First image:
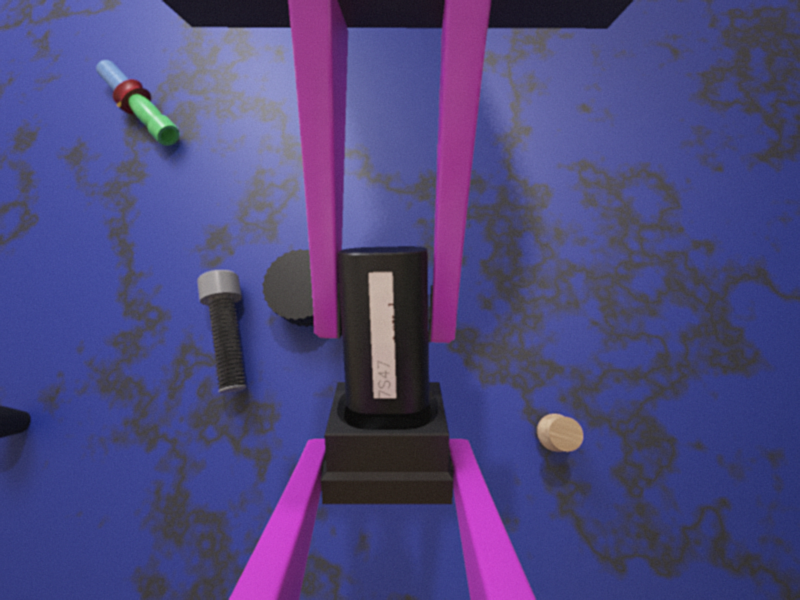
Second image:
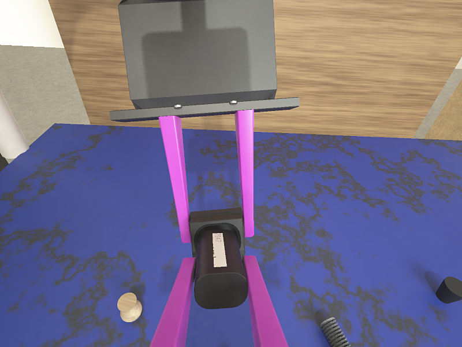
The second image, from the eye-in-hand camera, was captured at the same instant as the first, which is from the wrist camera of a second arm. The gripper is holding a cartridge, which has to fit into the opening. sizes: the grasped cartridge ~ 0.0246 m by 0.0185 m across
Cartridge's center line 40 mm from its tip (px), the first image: (383, 266)
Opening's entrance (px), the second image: (217, 241)
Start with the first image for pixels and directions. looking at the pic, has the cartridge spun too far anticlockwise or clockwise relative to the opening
clockwise
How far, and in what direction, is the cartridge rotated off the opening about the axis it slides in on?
3 degrees clockwise
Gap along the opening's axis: 1.4 mm
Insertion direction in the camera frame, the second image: [-0.05, -0.09, 1.00]
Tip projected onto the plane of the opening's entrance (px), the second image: (217, 242)
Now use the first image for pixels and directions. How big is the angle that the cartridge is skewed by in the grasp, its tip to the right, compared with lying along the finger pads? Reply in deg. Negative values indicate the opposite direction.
3
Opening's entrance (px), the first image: (387, 404)
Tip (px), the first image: (388, 399)
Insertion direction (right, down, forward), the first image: [0.00, 0.95, 0.32]
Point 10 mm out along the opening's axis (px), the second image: (217, 247)
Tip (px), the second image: (217, 243)
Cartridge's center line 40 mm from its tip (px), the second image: (220, 284)
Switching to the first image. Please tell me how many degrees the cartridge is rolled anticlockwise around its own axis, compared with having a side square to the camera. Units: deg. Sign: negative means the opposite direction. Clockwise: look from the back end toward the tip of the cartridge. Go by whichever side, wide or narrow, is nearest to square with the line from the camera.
-5
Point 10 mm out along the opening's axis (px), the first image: (387, 375)
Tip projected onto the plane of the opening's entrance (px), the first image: (388, 403)
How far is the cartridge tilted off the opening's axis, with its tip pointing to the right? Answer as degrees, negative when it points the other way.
1
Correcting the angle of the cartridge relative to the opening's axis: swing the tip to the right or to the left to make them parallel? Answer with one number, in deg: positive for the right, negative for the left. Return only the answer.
-1
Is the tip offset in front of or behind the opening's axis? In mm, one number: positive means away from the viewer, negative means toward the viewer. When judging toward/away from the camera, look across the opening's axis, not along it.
0.6
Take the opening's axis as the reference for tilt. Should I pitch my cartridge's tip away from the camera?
Yes.
